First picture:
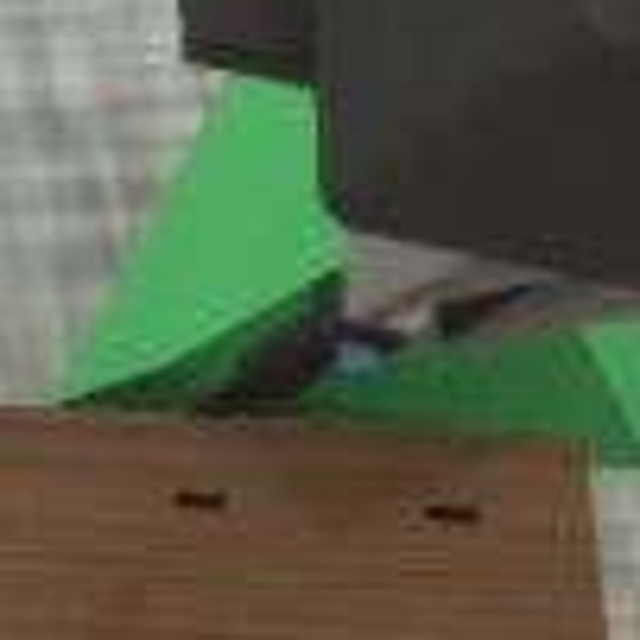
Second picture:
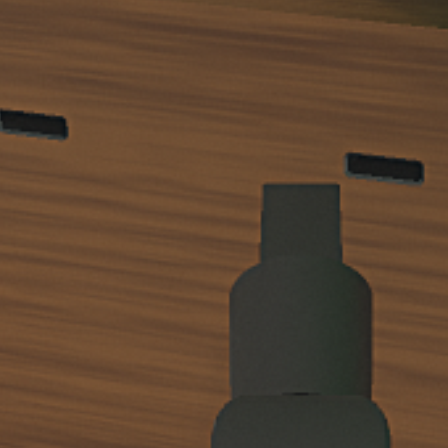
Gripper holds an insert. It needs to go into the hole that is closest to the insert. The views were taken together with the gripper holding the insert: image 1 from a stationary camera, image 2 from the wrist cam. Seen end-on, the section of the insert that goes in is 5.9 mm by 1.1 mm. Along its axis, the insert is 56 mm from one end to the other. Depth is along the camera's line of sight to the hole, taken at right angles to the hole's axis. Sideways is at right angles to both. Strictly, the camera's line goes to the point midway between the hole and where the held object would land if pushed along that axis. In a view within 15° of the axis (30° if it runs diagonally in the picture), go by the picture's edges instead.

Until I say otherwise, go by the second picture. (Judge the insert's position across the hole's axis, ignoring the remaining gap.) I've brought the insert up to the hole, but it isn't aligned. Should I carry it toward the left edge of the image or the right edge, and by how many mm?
The right edge, 3 mm

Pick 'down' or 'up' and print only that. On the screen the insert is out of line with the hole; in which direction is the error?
up

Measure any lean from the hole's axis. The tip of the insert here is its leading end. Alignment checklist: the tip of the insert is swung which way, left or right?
left

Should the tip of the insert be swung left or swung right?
It should be swung right.

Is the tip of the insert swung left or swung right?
It's swung left.

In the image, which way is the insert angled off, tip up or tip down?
Tip up

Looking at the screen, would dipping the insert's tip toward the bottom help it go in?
Yes
